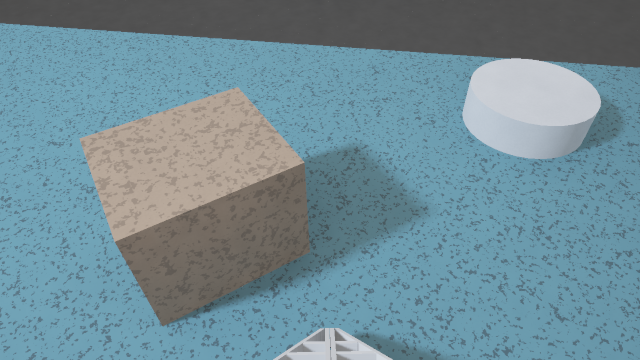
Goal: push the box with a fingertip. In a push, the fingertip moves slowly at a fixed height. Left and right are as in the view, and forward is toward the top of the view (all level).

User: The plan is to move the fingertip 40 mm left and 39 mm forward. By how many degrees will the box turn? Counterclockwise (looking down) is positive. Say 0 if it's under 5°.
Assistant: 0
